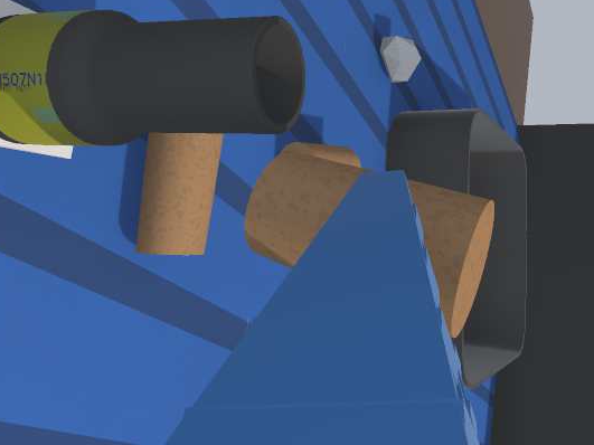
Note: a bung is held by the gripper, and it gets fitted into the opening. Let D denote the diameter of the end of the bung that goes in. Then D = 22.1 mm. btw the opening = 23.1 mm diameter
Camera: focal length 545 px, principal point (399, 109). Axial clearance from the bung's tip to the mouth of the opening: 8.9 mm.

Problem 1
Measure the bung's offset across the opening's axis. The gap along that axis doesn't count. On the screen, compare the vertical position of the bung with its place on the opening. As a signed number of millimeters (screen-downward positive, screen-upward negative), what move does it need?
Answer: -27 mm
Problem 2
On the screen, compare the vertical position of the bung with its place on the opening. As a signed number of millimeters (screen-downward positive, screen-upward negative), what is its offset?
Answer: +27 mm
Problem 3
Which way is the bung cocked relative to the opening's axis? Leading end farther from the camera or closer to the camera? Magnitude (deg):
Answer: farther, 5 degrees
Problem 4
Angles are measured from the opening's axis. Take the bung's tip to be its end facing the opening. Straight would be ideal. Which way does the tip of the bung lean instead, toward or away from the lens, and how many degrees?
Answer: Away from the lens, 5°
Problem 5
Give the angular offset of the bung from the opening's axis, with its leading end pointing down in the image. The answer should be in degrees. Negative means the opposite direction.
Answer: -13
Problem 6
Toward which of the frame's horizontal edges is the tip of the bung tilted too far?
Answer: Toward the top edge
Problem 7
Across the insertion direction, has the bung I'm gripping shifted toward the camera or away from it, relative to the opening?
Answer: It has shifted toward the camera.
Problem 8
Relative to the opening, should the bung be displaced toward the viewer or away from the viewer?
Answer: Away from the viewer
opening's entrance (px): (281, 75)
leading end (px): (278, 202)
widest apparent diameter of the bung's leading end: 108 px
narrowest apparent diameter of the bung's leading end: 52 px
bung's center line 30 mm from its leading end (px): (421, 249)
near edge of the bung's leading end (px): (246, 207)
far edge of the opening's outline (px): (302, 80)
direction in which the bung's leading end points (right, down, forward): [-0.91, -0.22, 0.34]
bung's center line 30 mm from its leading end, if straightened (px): (430, 209)
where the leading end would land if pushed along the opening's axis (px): (237, 200)
